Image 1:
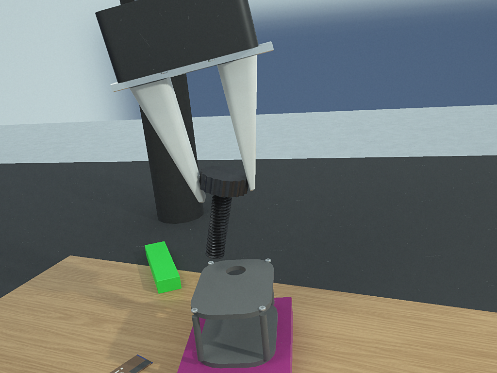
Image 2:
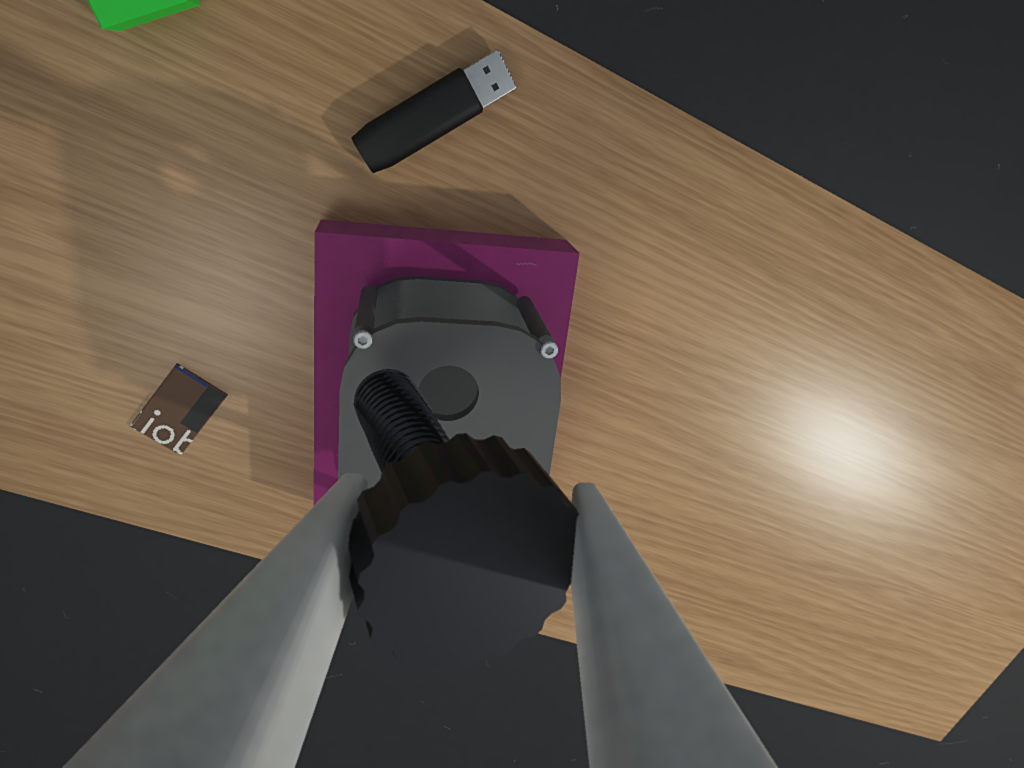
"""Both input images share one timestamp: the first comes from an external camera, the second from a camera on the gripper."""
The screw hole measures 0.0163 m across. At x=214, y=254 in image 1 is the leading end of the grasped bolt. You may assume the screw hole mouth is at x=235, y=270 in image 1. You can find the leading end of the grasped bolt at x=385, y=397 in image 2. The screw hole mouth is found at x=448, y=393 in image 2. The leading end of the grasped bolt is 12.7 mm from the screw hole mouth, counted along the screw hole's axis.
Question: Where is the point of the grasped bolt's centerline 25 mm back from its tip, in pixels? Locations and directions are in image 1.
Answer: x=218, y=226

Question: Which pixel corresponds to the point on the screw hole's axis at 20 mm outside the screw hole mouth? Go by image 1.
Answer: x=233, y=248

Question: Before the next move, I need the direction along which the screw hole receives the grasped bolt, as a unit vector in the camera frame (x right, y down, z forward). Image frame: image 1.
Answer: [0.09, 0.95, 0.31]

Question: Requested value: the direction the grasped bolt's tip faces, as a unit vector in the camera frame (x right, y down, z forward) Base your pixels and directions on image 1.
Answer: [-0.13, 0.94, 0.31]

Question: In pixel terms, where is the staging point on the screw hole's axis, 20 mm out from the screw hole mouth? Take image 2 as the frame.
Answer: x=453, y=428

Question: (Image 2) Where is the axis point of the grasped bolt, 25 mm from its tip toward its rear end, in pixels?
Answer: x=410, y=445

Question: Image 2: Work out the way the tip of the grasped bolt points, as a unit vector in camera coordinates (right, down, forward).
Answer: [-0.36, -0.39, 0.85]

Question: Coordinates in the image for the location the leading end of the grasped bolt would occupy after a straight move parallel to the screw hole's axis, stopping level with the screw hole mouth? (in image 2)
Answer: x=386, y=377

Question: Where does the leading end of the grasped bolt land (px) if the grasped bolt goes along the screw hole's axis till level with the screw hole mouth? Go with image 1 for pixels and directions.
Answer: x=216, y=268

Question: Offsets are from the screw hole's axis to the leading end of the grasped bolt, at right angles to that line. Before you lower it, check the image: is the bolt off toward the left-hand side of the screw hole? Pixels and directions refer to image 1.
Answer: Yes

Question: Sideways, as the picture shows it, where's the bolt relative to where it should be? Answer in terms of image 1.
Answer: Too far left

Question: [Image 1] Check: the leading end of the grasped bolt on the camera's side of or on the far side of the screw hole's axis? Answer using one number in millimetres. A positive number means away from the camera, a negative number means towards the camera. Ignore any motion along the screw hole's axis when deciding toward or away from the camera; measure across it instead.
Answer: 7.0

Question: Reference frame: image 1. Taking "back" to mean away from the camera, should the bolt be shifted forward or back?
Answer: forward

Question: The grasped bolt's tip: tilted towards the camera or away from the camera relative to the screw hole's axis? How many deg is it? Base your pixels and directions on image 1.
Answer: 2 degrees away

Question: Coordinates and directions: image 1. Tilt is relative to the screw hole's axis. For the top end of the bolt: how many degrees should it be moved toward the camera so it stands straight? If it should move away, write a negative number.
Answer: -2°

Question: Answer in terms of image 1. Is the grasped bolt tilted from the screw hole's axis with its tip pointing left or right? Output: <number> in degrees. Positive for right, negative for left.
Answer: -13

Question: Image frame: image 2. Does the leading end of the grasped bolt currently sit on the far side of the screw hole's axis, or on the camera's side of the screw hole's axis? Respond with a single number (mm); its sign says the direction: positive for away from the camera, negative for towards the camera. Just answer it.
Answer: -5.9

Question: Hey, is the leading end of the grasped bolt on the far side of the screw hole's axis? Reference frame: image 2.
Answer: No

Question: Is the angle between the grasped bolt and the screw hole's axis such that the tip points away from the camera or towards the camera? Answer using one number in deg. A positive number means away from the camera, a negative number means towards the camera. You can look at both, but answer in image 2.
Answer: -1
